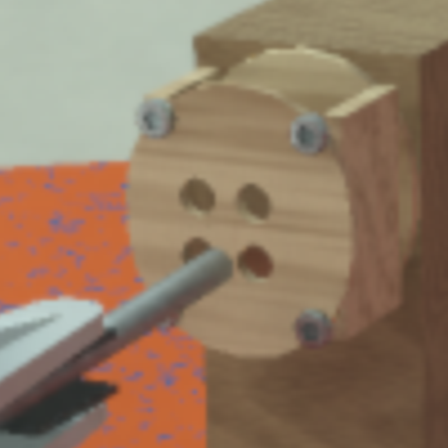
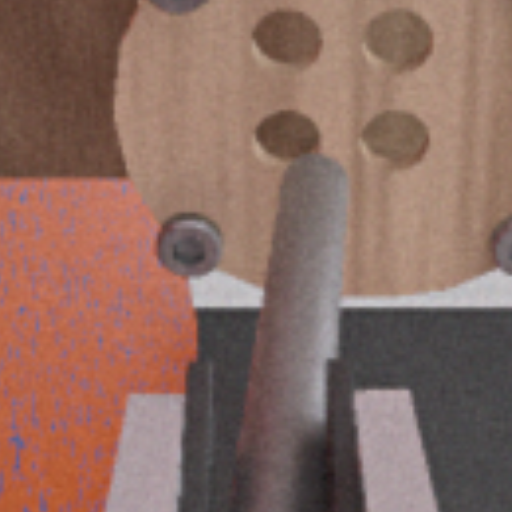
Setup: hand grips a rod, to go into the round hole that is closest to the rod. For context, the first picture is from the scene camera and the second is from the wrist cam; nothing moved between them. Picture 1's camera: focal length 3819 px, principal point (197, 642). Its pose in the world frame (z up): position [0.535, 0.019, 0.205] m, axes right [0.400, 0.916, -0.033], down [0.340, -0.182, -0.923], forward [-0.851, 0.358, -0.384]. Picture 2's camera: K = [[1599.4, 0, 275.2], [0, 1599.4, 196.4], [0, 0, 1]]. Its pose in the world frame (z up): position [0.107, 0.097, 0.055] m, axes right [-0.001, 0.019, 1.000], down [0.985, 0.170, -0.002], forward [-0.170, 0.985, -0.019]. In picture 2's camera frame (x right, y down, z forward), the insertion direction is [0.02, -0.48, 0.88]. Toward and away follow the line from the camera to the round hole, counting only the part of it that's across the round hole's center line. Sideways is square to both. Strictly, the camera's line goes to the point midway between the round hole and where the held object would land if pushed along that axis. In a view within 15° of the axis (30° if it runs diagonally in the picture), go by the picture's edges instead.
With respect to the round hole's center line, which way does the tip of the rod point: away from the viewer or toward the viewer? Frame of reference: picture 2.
away
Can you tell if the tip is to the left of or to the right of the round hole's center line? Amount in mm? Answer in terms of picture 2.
2 mm right
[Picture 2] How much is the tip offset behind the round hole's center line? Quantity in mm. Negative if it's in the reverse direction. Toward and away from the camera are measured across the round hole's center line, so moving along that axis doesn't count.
-1
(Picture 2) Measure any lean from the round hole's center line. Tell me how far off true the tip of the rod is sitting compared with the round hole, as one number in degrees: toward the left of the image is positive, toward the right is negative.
-3°
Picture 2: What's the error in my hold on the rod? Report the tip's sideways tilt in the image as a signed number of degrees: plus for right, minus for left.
3°
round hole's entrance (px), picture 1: (254, 263)
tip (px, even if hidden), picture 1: (219, 264)
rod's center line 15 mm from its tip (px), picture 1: (161, 301)
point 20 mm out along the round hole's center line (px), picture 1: (185, 305)
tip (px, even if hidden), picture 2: (315, 181)
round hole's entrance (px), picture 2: (287, 141)
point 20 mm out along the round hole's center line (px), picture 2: (284, 275)
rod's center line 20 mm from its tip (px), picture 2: (299, 318)
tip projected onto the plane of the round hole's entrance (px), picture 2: (314, 130)
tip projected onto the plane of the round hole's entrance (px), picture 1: (248, 247)
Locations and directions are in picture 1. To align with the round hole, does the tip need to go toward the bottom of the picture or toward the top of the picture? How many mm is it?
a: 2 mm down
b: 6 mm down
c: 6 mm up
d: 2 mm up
a
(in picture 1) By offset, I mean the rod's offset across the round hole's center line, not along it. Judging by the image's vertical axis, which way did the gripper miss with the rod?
Up
